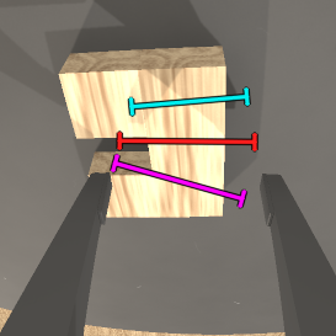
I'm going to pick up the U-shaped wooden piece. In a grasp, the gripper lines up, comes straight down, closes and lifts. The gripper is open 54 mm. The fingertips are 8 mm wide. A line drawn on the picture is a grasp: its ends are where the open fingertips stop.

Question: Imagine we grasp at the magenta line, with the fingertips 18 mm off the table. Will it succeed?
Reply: No.
